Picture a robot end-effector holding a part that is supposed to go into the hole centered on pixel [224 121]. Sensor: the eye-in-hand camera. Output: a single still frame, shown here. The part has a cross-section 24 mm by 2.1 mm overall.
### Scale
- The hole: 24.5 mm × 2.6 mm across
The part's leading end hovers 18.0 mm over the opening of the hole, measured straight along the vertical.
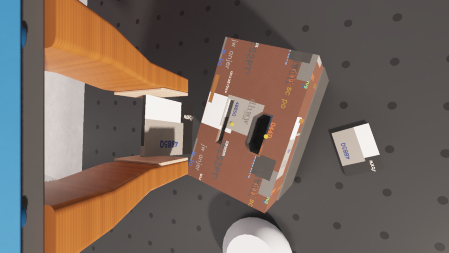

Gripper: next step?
Tilt the part's tail end 4° down in the image, pivoting on its leading end. Roll it 19° clockwise, as seen from its tail end. Shift the part 4.5 mm up in the image and 10.1 mm closer to the camera. Then guide it straight in.
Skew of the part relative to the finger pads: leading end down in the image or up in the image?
Down
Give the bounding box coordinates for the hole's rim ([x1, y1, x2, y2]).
[216, 99, 233, 143]
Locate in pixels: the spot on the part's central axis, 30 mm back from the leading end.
(147, 125)
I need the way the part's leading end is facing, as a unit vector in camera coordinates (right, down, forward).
[0.45, 0.06, 0.89]
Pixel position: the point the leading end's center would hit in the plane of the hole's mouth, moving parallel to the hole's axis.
(208, 129)
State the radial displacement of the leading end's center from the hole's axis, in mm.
11.0 mm
